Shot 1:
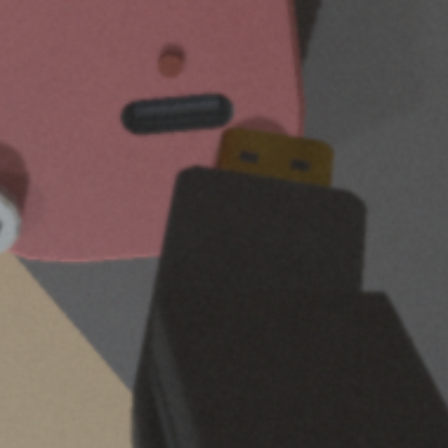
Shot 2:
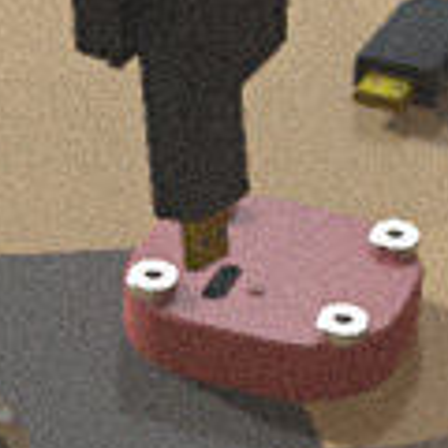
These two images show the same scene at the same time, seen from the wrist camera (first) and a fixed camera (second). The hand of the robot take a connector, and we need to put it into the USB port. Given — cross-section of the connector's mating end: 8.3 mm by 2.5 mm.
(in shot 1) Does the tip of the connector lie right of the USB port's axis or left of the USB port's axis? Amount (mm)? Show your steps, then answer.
Tip at (277, 143), USB port at (177, 114)
Gap along the axis ≈ 7.0 mm
Pushed straight in, it lands at (268, 99)
Its miss has a component of 92.2 px right
Scale that way ≈ 12.88 px/mm
Offset = 92.2 / 12.88 = 7.2 mm
Final answer: right, 7.2 mm
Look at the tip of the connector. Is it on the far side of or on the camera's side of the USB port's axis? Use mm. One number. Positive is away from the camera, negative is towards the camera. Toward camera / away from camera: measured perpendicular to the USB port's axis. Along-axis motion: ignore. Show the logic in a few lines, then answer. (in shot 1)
Shot 1: tip at (277, 143), USB port at (177, 114)
Shot 2: tip at (207, 263), USB port at (222, 282)
Let g be the gap along the axis, d the offset away from shot 1's camera, and s the offset to the right in shot 1
s ≈ 7.2 mm
In shot 1 it looks 2.6 mm out along the axis: 0.47 g + 0.88 d - 0.05 s = 2.6
In shot 2 it looks 2.2 mm out along the axis: 0.84 g + 0.17 d - 0.52 s = 2.2
Solving: g = 7.2 mm, d = -0.5 mm
Final answer: -0.5
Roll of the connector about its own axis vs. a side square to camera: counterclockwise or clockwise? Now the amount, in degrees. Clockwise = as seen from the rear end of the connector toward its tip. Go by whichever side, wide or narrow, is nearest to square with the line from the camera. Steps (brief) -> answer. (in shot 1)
Across its tip, its midline runs from (221, 134) to (333, 152)
Square to the camera, that would run from (221, 133) to (333, 154)
So it's rolled about 2° counterclockwise
Final answer: counterclockwise, 2°
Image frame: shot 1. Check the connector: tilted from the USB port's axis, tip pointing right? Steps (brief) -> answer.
Tip at (277, 143)
10 mm back along its center line: (264, 239)
If it were straight, that would be at (292, 214)
The difference has a component of 30.6 px left
At about 14.69 px/mm, that's 30.6 / 14.69 = 2.1 mm
Its rear end leans asin(2.1 / 10) = 12° that way, so its tip points right
Final answer: yes
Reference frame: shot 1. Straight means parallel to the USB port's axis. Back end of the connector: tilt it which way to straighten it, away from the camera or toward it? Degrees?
Toward the camera, 11°
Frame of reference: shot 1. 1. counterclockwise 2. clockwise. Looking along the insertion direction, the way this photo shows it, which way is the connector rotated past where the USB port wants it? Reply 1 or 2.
2
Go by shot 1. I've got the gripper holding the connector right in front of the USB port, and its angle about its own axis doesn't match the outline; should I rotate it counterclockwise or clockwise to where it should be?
Rotate it 10° counterclockwise.
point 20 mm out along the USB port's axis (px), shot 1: (190, 253)
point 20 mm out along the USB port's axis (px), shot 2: (228, 140)
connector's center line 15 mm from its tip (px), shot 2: (196, 141)
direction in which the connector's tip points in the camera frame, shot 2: [0.09, 0.93, 0.35]
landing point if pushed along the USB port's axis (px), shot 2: (205, 312)
